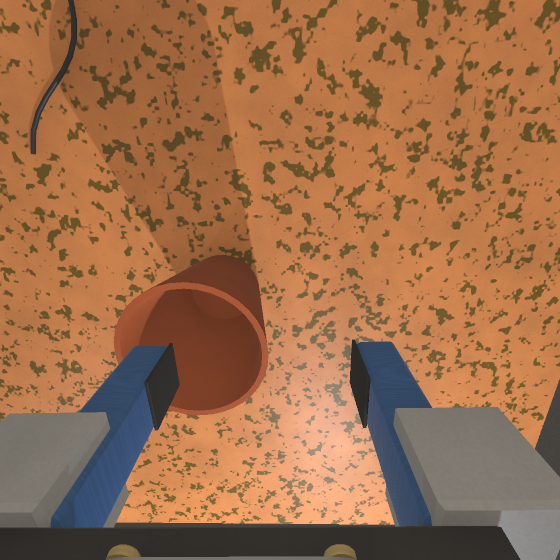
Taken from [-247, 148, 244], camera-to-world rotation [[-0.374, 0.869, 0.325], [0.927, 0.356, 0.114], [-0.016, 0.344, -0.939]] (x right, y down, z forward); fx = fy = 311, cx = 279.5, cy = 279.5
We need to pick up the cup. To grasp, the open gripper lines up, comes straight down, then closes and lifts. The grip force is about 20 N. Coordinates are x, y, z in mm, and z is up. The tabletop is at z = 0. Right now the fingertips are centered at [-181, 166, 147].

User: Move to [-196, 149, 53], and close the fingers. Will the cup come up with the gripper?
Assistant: No
